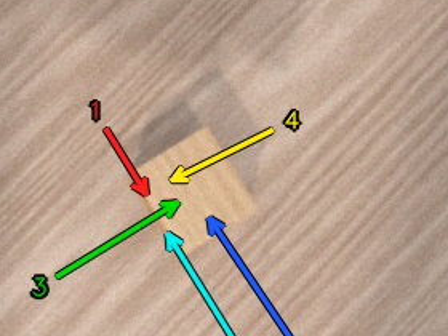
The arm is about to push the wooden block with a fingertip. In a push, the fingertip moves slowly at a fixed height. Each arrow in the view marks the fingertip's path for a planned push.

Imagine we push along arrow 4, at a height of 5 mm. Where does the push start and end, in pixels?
From [271, 130] to [172, 180]

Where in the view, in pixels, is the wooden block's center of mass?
[191, 195]

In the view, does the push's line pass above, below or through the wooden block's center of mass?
Above it

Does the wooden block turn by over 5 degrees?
Yes
